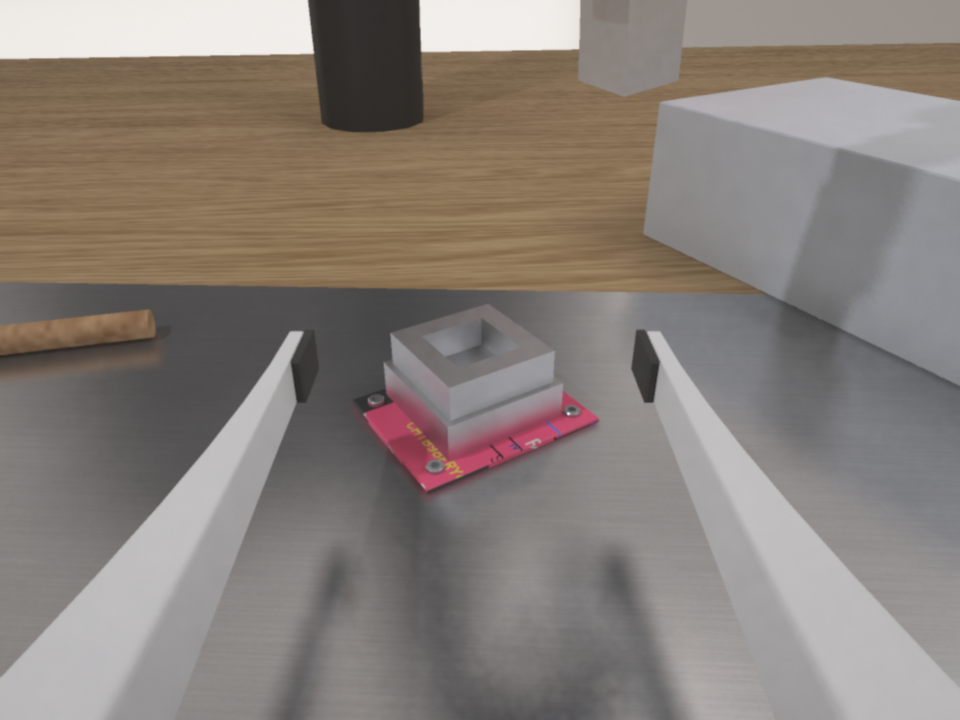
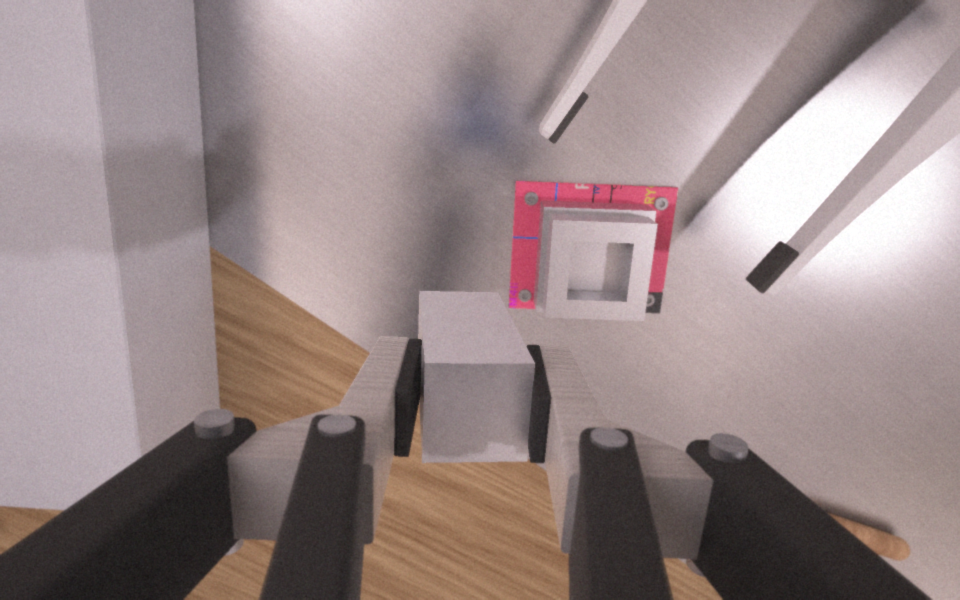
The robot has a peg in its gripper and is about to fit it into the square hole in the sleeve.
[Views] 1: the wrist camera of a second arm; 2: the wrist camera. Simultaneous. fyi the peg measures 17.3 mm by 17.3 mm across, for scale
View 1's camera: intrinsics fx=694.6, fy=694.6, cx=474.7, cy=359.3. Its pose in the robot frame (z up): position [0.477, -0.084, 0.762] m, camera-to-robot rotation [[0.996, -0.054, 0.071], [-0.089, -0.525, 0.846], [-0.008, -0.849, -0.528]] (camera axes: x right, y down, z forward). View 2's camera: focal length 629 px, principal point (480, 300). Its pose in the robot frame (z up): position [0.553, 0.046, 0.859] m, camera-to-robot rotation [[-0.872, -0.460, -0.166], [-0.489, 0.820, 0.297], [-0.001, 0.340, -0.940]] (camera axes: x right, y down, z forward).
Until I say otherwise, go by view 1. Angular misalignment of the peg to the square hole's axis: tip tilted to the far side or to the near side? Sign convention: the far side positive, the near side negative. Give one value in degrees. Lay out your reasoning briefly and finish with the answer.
If it were straight, the peg would be seen about 80° from end-on
It's seen about 73° from end-on
Its back end leans 80 - 73 = 7° to the near side, so its tip points to the far side
Answer: 7

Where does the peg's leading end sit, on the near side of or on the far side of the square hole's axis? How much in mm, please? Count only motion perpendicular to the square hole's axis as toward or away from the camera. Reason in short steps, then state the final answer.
View 1: tip at (627, 80), square hole at (470, 341)
View 2: tip at (457, 329), square hole at (599, 272)
Let g be the gap along the axis, d the offset away from view 1's camera, and s the offset to the right in view 1
s ≈ 37.5 mm
In view 1 it looks 64.5 mm out along the axis: 0.86 g + 0.5 d - 0.06 s = 64.5
In view 2 it looks -33.1 mm across the axis (right is positive): -0.95 d - 0.3 s = -33.1
Solving: g = 64.2 mm, d = 23.0 mm
Answer: Far side, 23.0 mm

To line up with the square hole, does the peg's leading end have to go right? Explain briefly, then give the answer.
Tip at (627, 80), square hole at (470, 341)
Gap along the axis ≈ 63.8 mm
Pushed straight in, it lands at (604, 308)
Its miss has a component of 131.7 px right
Scale that way ≈ 3.51 px/mm
Offset = 131.7 / 3.51 = 37.5 mm
Answer: No

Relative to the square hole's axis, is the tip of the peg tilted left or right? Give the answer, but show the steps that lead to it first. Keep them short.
Tip at (627, 80)
10 mm back along its center line: (630, 37)
If it were straight, that would be at (632, 36)
The difference has a component of 2.0 px left
At about 4.22 px/mm, that's 2.0 / 4.22 = 0.5 mm
Its back end leans asin(0.5 / 10) = 3° that way, so its tip points right
Answer: Right
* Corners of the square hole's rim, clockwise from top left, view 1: (421, 336), (481, 317), (520, 347), (458, 368)
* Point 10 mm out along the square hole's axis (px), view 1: (470, 309)
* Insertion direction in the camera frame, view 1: [0.01, 0.85, 0.53]
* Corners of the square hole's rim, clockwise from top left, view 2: (571, 241), (634, 243), (626, 301), (566, 299)
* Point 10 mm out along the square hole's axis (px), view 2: (605, 281)
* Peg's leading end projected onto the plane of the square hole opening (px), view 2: (464, 252)
